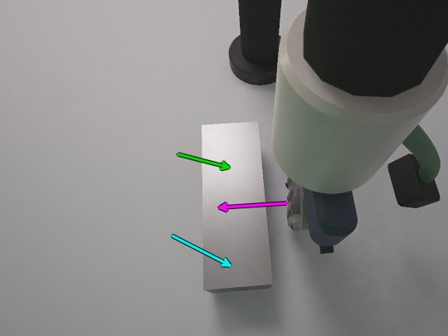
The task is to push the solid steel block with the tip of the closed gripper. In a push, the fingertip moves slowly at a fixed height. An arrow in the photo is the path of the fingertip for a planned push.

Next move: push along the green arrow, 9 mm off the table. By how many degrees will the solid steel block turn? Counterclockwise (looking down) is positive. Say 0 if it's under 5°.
-19

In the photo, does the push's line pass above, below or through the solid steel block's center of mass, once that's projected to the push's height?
Above it

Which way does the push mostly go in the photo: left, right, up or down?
right

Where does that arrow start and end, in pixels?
From (178, 154) to (228, 167)
